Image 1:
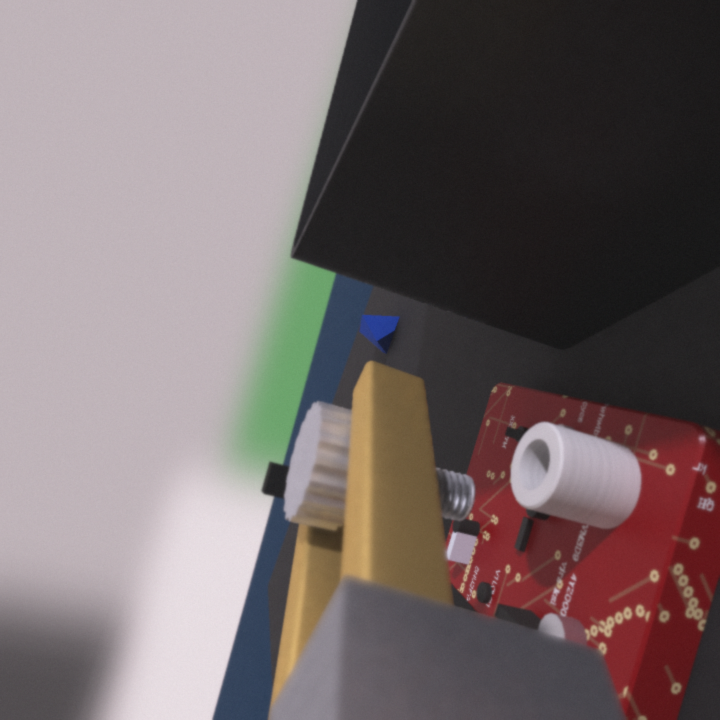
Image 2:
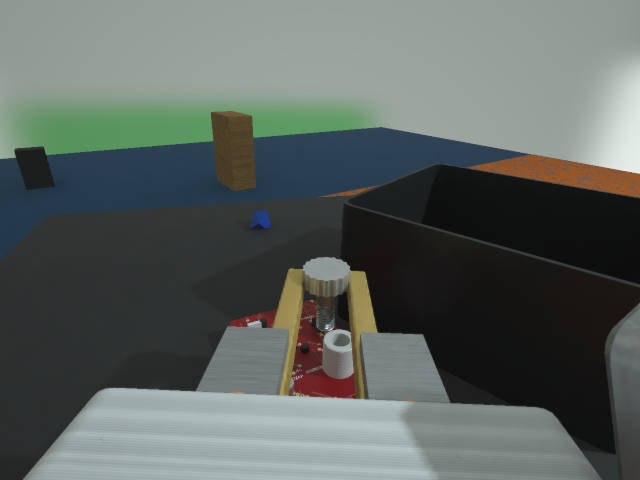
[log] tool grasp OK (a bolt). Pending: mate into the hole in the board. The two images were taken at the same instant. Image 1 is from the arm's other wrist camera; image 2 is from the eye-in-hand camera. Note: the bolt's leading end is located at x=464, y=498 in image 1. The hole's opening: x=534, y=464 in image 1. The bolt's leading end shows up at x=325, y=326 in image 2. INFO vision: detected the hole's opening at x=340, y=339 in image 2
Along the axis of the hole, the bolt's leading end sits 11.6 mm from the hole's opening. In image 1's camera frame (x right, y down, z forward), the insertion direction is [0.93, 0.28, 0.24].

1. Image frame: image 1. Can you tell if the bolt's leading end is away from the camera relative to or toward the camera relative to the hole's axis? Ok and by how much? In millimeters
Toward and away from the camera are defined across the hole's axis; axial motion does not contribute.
0.1 mm toward

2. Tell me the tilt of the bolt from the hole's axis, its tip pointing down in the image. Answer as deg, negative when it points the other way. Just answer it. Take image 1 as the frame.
-1
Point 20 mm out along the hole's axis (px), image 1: x=432, y=435
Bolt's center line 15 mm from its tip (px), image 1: x=383, y=479
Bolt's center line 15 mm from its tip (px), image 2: x=325, y=297
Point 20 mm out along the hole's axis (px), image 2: x=342, y=303
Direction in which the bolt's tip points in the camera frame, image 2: [-0.01, 0.90, 0.43]
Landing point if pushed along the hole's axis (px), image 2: x=324, y=347
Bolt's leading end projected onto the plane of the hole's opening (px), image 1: x=523, y=513

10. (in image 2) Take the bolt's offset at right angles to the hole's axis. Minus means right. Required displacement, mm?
-6.9 mm

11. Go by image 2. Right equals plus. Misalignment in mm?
-6.9 mm
